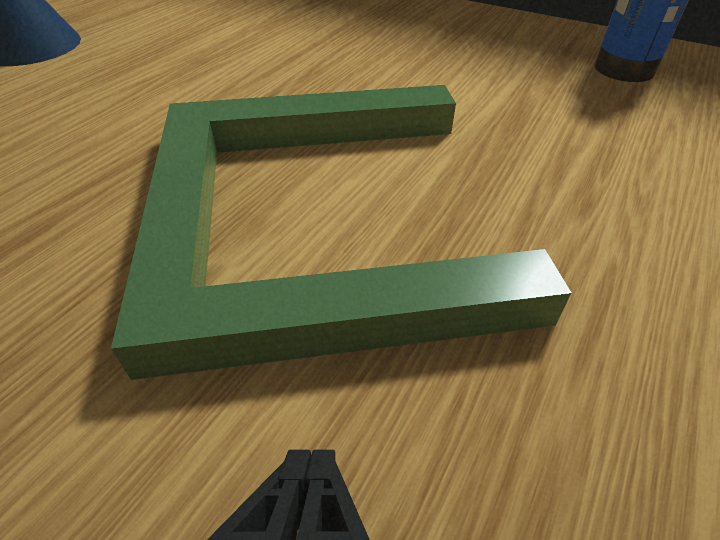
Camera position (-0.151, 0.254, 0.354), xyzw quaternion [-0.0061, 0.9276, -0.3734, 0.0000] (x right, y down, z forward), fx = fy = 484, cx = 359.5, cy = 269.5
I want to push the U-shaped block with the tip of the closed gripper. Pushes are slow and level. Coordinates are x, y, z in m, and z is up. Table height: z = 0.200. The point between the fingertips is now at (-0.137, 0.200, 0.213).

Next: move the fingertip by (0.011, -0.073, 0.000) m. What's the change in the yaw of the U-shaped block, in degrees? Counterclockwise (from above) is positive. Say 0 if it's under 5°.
0
